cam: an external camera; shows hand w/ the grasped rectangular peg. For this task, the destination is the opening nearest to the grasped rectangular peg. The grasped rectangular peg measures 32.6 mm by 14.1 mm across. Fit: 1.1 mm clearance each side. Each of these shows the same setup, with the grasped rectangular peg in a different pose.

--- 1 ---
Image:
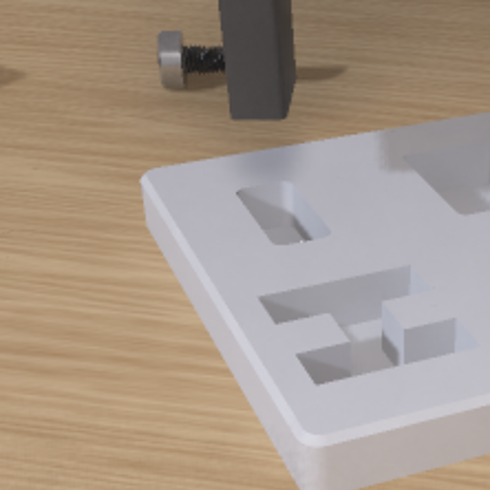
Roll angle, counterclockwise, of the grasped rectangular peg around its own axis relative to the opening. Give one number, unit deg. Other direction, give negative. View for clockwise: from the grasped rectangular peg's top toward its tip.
-24.3
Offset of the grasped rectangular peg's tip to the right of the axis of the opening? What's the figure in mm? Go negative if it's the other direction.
-3
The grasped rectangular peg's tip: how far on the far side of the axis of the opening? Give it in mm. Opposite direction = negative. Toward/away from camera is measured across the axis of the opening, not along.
11
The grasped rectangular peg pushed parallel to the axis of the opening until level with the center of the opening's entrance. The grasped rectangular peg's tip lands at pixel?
(271,193)
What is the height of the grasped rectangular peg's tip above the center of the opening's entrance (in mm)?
26 mm

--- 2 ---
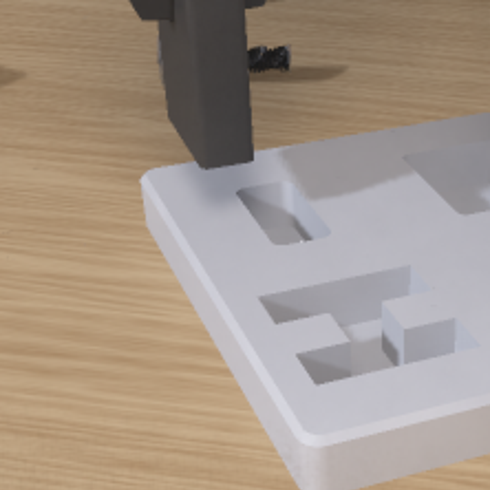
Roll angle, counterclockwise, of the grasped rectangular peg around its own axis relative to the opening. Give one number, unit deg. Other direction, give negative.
0.0
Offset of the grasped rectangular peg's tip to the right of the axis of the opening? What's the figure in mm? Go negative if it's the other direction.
-17
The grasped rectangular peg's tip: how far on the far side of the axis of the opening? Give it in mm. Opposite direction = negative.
7
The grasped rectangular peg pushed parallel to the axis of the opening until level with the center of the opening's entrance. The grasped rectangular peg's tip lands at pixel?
(216,204)
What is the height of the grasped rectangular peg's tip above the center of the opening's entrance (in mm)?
19 mm

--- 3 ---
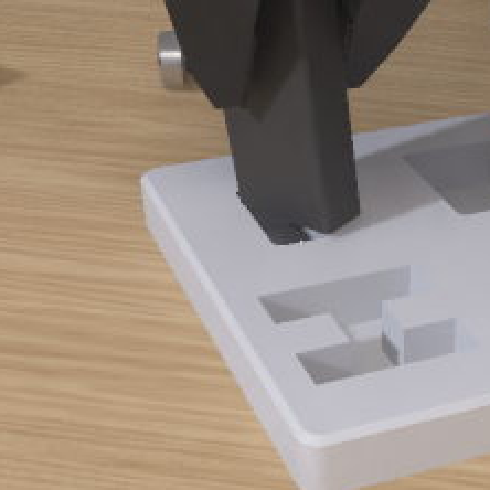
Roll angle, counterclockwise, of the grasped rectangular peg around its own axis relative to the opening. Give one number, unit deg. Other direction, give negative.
27.6
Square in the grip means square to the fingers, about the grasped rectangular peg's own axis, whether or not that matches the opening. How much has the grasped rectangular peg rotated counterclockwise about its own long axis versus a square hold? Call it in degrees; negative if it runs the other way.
27.6
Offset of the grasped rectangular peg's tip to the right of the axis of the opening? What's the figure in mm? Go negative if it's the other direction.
5
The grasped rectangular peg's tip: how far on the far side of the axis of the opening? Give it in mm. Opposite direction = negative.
-1
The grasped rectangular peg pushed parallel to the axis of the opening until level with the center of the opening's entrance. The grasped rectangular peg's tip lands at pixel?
(300,213)
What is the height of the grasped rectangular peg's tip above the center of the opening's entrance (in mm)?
2 mm

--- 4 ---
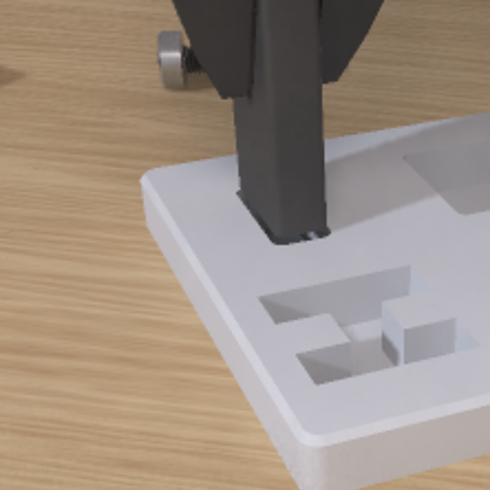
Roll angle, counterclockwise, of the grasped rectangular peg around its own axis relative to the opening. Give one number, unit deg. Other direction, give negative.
0.0
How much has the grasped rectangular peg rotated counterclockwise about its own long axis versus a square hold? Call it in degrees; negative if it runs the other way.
0.0
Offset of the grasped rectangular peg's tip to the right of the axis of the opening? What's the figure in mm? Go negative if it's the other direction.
0
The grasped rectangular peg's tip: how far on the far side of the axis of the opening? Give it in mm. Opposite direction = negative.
0
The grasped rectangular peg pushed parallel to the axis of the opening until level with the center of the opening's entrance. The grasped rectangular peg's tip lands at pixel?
(282,212)
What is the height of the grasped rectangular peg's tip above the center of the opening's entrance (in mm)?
2 mm

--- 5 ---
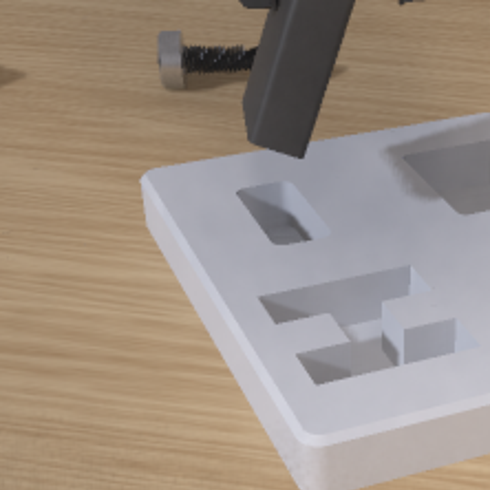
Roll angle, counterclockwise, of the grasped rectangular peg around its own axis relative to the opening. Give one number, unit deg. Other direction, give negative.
-15.4
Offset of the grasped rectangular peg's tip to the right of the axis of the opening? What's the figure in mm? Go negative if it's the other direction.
-1
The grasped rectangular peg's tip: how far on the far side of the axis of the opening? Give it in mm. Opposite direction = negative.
-4
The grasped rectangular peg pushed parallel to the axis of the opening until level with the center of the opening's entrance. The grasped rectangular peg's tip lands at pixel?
(277,218)
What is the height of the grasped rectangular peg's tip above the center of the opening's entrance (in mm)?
24 mm

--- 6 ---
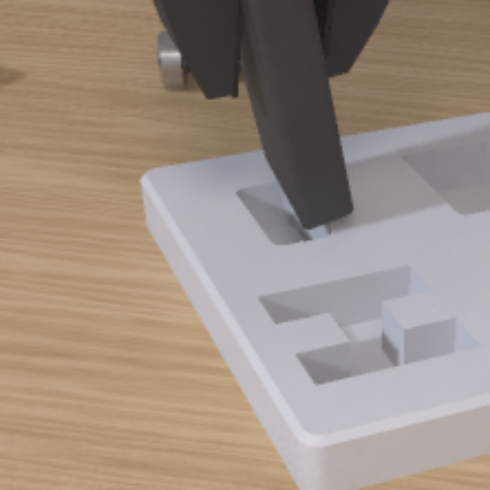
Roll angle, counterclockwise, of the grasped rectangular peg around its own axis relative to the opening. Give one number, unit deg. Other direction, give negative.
-1.2
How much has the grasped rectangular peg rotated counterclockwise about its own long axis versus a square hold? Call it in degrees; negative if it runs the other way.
-4.5
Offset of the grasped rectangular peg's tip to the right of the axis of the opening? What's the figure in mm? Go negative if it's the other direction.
7
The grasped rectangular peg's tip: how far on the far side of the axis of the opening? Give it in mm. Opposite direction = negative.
1
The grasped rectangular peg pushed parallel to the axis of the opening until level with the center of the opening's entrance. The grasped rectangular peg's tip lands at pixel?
(309,209)
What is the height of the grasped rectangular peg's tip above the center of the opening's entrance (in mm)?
8 mm

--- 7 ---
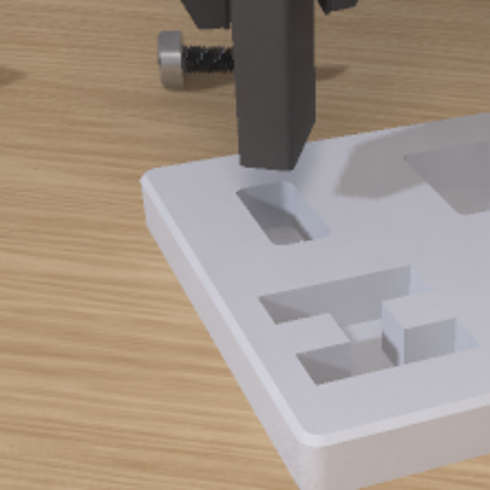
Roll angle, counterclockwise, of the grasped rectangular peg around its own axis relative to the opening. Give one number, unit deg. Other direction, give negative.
-31.2
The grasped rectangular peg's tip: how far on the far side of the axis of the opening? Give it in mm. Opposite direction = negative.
7
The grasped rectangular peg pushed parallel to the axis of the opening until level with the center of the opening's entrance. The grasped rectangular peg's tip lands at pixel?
(282,199)
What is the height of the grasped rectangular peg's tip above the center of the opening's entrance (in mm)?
16 mm

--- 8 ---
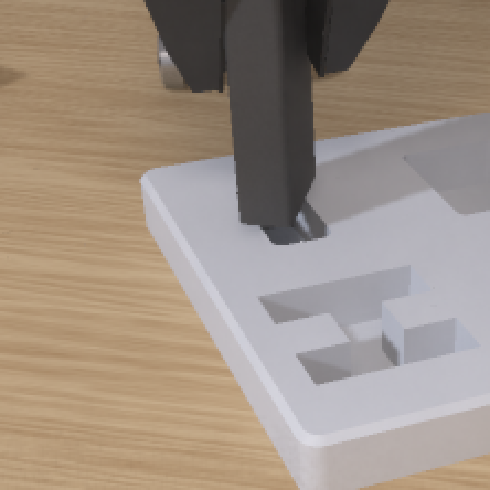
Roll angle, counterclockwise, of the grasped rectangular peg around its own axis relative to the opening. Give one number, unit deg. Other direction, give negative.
-31.8
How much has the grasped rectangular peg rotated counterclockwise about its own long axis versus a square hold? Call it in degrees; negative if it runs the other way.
-31.8
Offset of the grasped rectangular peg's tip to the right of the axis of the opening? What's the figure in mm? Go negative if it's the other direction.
-1
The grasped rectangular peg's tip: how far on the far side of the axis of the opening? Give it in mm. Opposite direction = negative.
2
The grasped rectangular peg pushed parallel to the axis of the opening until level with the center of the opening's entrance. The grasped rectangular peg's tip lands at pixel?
(279,208)
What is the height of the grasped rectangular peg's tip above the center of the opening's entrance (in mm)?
3 mm
